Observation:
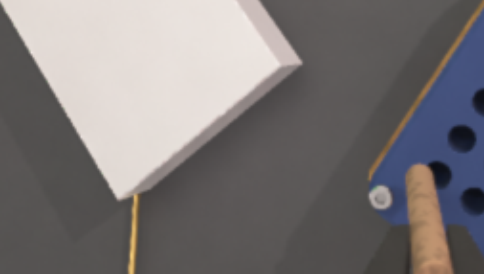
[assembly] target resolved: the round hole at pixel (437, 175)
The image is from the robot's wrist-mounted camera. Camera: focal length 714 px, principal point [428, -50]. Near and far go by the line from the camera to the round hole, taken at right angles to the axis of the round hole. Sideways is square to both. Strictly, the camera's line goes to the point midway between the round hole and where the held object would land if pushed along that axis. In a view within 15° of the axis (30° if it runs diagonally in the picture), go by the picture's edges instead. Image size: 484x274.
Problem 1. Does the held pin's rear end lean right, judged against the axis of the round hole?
Yes

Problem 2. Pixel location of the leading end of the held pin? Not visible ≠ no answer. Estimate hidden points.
[419, 177]

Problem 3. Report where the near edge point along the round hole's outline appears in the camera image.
[442, 162]

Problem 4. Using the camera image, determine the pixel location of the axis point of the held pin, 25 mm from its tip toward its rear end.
[424, 212]

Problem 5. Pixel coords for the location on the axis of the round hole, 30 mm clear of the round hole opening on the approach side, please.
[423, 214]

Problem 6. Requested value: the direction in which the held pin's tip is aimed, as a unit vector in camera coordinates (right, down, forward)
[-0.06, 0.00, 1.00]

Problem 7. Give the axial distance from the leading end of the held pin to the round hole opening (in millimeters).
6.7

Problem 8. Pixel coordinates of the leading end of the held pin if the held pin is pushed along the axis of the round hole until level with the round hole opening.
[422, 170]

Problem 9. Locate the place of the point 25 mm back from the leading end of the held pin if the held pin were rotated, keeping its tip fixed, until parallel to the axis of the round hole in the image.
[405, 210]
